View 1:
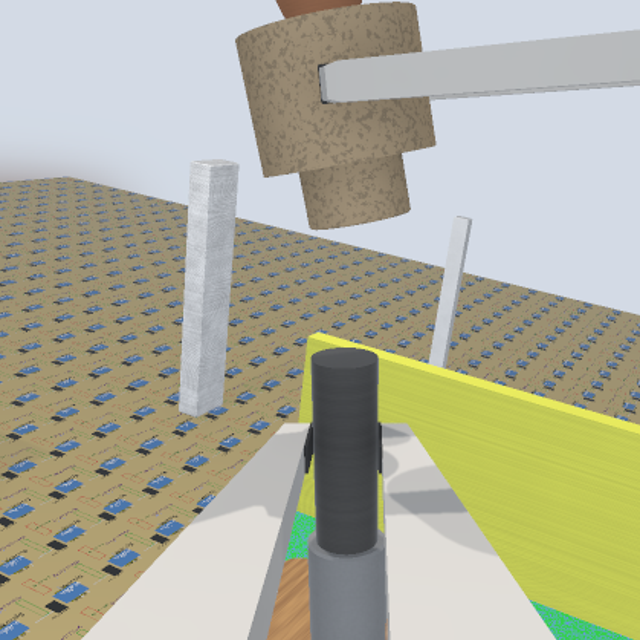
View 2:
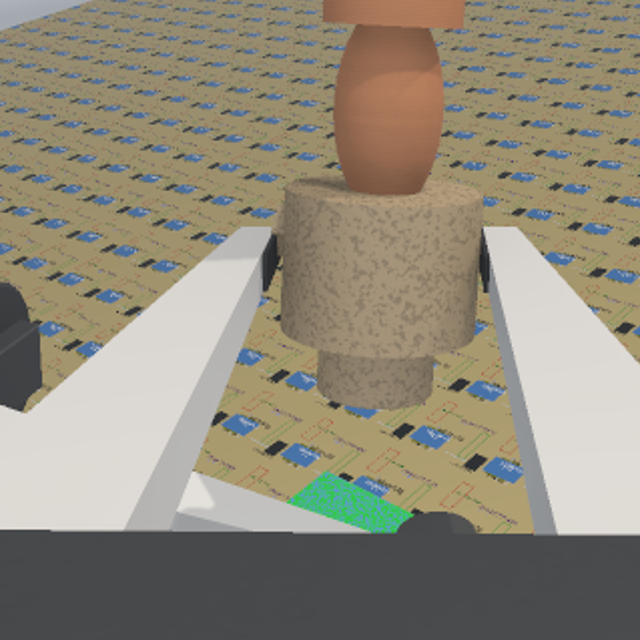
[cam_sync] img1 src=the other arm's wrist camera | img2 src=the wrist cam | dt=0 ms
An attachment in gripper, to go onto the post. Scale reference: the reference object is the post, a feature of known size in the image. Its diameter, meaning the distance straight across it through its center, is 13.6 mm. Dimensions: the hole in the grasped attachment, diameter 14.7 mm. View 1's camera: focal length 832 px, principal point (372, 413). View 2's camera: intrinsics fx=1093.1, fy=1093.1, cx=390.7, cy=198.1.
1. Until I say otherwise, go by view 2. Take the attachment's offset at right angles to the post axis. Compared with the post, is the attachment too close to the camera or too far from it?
Too close
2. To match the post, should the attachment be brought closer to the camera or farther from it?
Farther
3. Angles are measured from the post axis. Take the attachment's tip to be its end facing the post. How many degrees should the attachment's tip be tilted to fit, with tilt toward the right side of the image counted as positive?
7°
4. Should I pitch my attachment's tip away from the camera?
Yes.
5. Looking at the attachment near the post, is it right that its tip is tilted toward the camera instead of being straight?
Yes
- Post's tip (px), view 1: (344, 357)
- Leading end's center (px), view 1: (360, 219)
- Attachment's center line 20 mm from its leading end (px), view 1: (339, 102)
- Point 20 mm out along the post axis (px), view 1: (343, 258)
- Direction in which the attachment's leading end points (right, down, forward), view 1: [0.17, 0.94, 0.30]
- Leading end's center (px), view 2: (374, 389)
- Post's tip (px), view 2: (435, 534)
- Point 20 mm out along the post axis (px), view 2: (429, 430)
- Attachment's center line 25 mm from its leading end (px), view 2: (382, 236)
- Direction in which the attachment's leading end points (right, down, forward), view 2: [-0.05, 0.99, 0.16]
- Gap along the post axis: 28.5 mm
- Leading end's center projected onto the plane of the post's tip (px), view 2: (385, 541)
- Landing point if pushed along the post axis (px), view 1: (361, 370)
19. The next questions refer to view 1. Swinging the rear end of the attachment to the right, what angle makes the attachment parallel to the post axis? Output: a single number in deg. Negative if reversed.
10
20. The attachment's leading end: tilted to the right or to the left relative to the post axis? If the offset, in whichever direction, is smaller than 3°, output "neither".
Right
